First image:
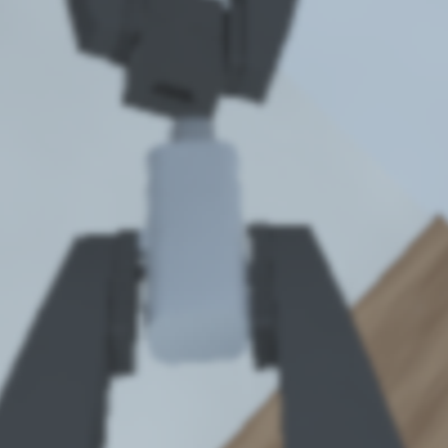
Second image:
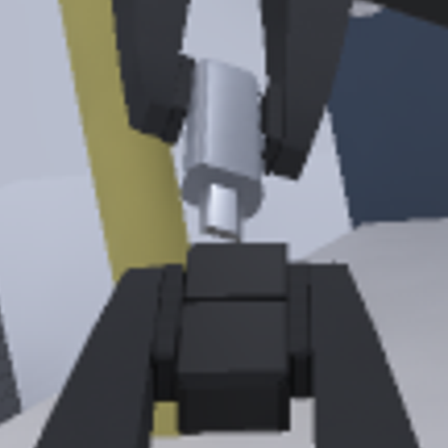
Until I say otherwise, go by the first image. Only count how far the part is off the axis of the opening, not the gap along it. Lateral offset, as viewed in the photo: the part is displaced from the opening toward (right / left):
Right

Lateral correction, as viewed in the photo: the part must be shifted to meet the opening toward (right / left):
Left

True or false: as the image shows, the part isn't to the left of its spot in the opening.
True

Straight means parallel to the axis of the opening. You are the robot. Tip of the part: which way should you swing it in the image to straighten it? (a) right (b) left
a

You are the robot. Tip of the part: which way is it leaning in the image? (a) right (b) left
b

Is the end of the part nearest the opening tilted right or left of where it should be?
left

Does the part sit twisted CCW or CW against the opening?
It sits twisted 20° CCW.

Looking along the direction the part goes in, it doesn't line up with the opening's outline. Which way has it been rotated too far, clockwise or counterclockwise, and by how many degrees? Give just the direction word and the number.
counterclockwise 20
